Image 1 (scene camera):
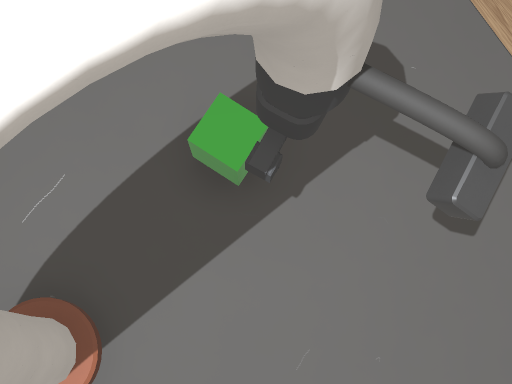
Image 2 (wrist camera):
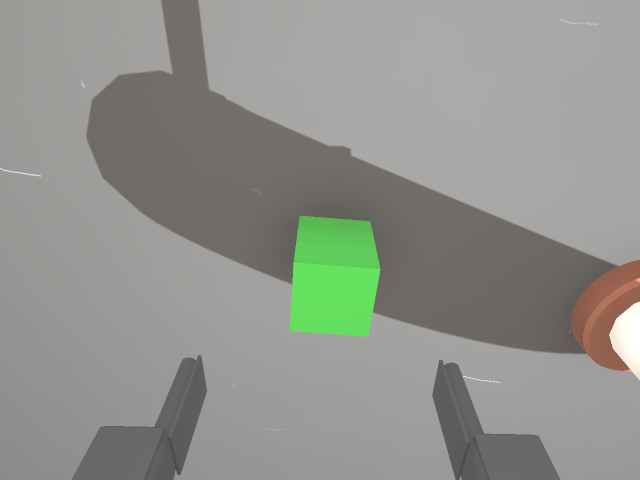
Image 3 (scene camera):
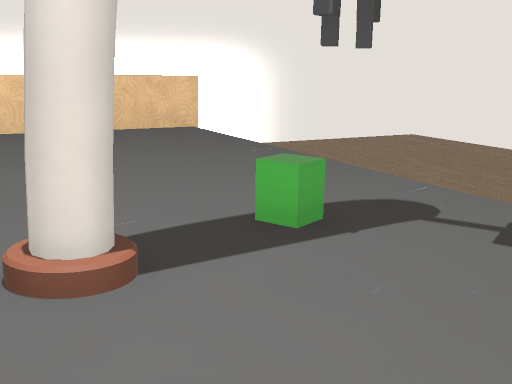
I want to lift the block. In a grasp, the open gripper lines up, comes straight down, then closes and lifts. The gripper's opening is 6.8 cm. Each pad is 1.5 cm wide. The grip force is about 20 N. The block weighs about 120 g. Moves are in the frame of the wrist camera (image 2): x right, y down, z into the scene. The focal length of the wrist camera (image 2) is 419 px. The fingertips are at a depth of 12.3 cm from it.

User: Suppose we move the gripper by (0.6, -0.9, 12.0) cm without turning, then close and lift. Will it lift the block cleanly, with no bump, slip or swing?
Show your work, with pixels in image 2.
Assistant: Open fingertips: (271, 291) and (388, 293)
Their height above the table: 5.1 cm
Way in: clear.
The fingers overlap it by 0.8 cm from their tips.
Width at the pads: 4.7 cm
Once gripped, the pads press on it head-on.
Weight: about 120 g
Center of mass: (332, 272), 0.1 cm horizontally from the middle of where it's gripped
The pads can hold that.
Answer: Yes

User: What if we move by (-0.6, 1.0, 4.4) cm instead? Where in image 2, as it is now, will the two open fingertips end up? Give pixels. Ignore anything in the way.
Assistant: (220, 362) and (390, 365)

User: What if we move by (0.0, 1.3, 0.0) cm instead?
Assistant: (204, 417) and (435, 422)
